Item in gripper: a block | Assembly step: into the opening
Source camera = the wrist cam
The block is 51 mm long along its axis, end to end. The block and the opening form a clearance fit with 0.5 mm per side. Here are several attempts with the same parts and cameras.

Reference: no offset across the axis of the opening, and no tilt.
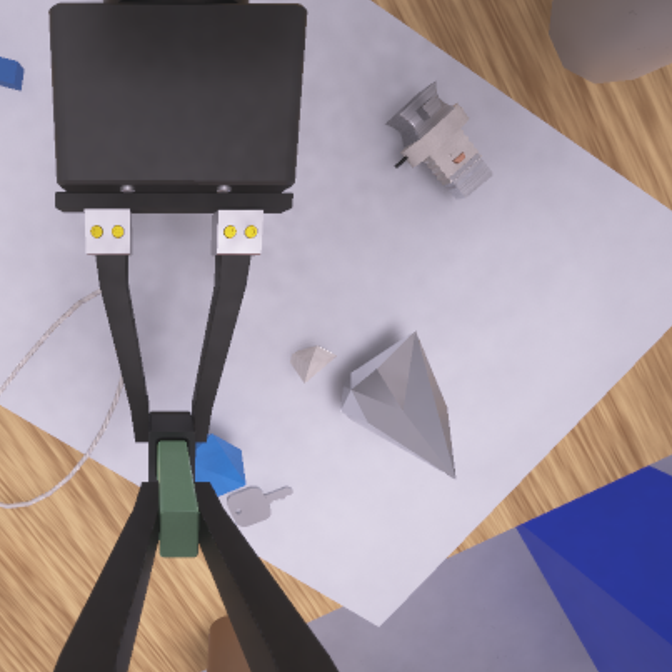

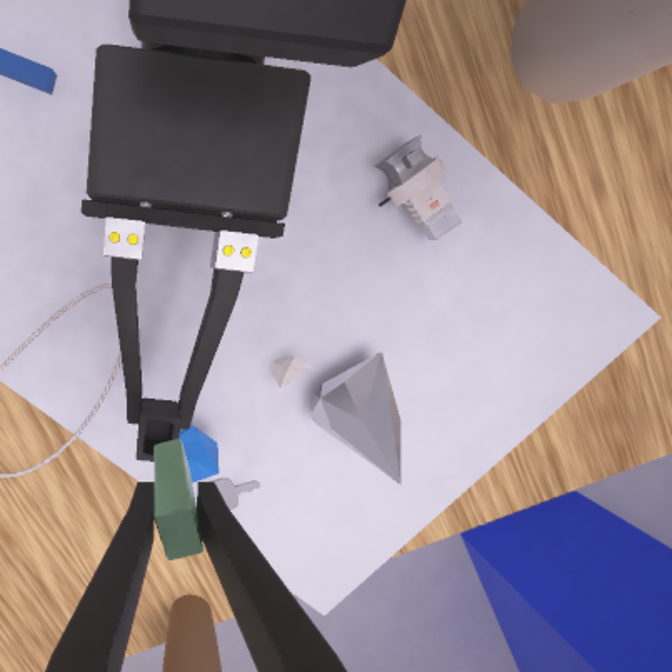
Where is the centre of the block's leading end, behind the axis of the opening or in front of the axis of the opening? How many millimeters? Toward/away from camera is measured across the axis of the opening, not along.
in front, 3 mm

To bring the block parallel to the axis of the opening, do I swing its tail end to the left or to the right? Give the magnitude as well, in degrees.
right, 1°

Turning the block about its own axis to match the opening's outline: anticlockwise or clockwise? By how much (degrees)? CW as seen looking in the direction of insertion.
clockwise, 22°

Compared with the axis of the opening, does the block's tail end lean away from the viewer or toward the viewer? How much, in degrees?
toward, 1°

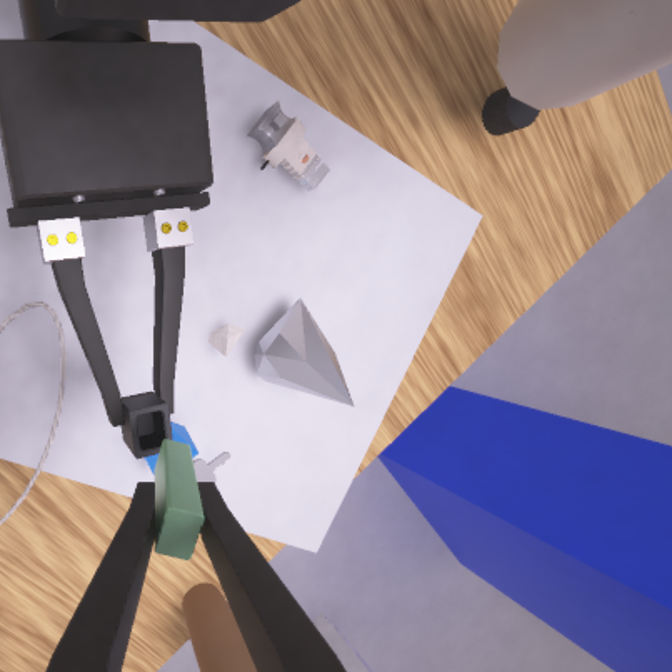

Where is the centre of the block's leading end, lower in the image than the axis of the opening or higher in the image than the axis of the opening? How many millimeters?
lower, 4 mm

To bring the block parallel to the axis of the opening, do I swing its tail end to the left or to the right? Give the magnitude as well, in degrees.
right, 17°

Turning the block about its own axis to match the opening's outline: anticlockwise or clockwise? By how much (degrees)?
anticlockwise, 22°

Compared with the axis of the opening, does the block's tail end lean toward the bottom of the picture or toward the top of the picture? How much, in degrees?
down, 3°

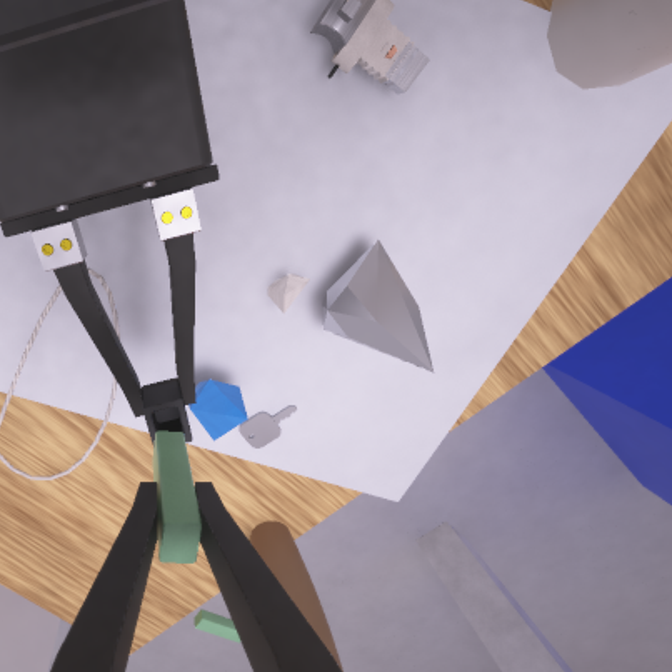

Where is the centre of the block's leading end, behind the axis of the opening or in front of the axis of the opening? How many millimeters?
in front, 6 mm

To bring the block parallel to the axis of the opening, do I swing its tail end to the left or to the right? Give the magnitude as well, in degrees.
0°

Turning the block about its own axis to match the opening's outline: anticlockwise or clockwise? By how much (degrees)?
anticlockwise, 19°

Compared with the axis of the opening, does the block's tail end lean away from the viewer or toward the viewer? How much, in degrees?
0°

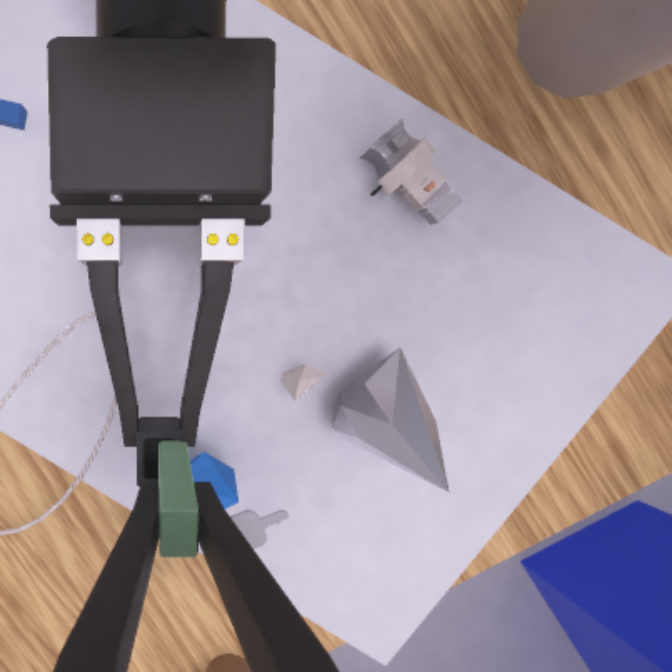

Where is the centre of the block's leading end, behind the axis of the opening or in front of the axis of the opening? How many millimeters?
0 mm

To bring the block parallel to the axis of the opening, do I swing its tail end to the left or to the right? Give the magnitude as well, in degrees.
right, 1°

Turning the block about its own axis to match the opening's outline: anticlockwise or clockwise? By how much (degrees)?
0°

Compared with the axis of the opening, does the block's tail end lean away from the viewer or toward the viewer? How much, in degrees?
away, 6°

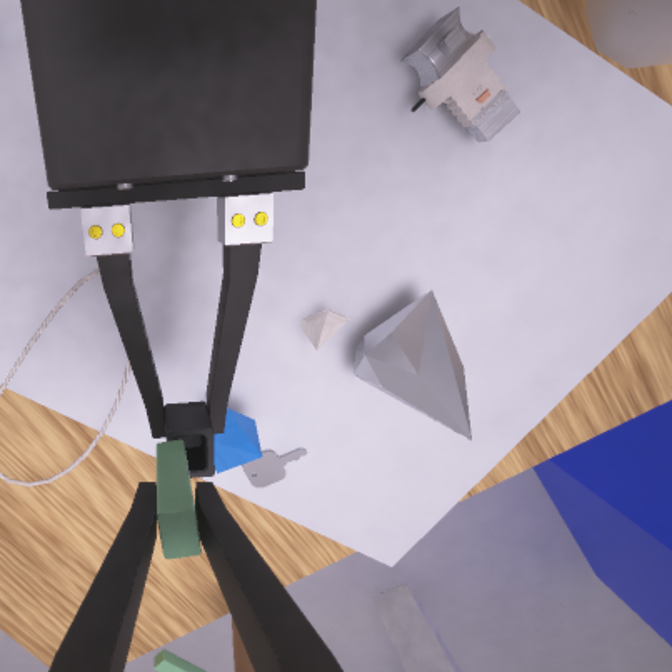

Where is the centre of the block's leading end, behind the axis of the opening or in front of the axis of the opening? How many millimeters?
0 mm

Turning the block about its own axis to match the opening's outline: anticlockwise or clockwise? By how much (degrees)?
clockwise, 5°

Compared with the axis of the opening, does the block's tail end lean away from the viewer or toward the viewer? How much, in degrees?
toward, 8°

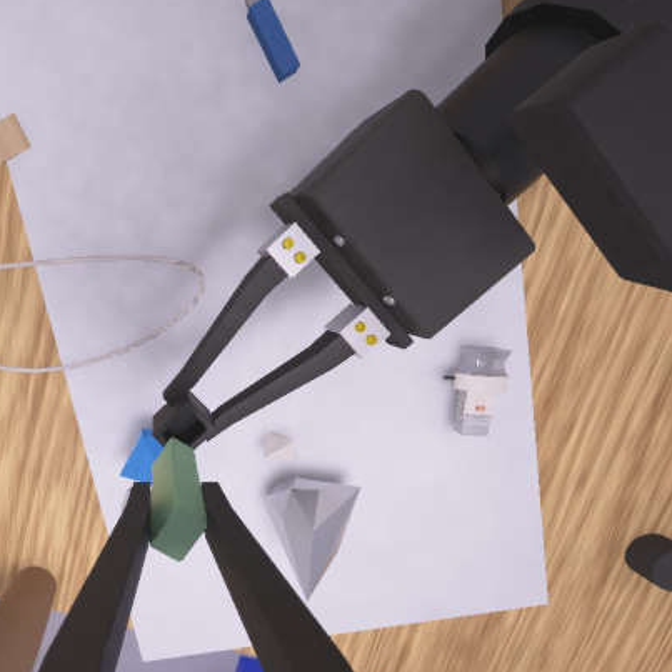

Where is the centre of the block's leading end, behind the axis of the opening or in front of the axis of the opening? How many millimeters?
behind, 1 mm

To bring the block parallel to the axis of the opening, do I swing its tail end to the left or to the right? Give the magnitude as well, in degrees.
0°

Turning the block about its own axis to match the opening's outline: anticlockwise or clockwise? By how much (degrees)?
clockwise, 14°

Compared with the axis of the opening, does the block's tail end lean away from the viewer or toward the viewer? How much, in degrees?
0°

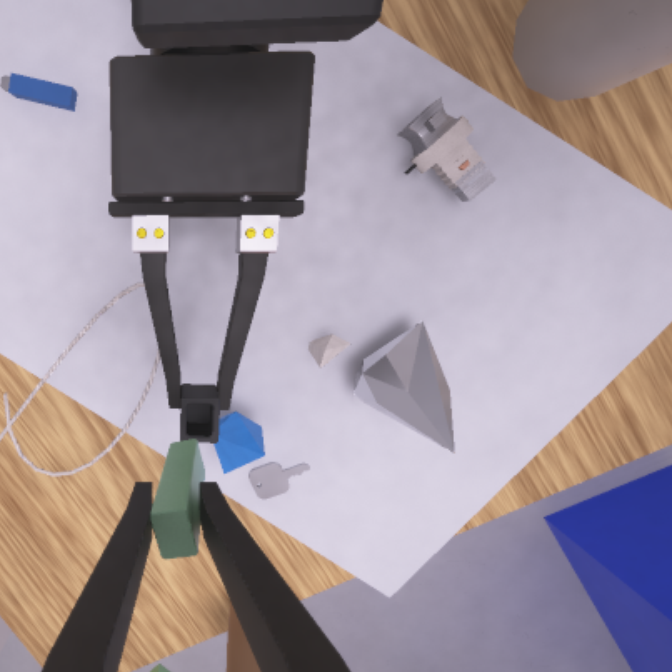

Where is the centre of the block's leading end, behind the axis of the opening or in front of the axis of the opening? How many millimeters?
behind, 1 mm

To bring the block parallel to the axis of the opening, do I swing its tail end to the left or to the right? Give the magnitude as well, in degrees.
right, 5°

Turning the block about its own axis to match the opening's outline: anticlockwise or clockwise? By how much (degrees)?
clockwise, 15°

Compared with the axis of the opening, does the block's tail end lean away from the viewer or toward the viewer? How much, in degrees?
0°
